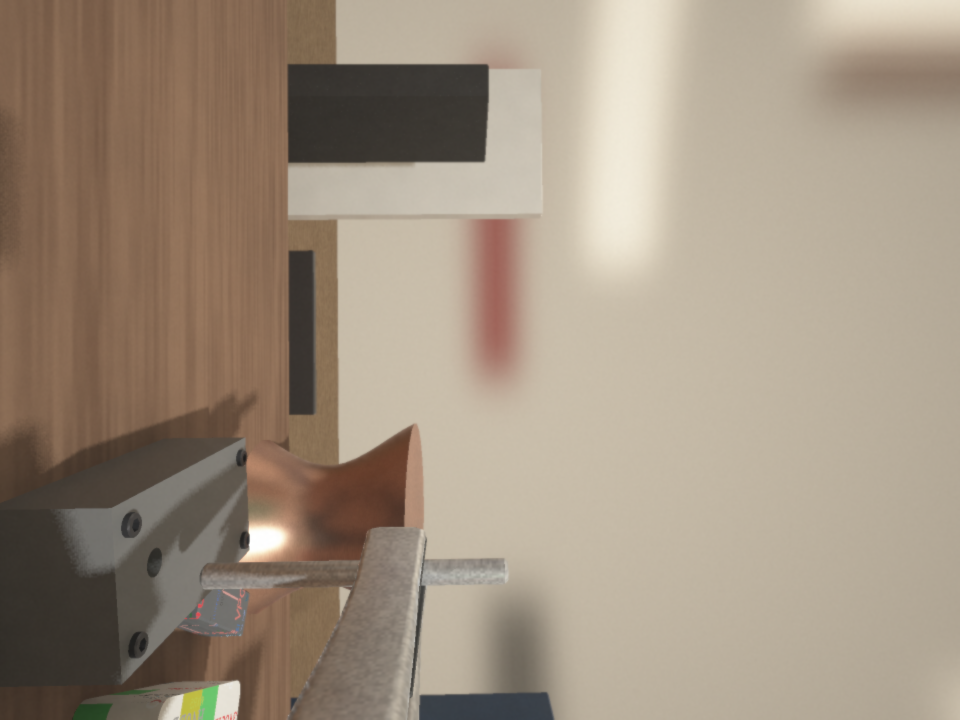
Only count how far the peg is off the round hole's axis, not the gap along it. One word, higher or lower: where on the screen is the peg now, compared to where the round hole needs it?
lower
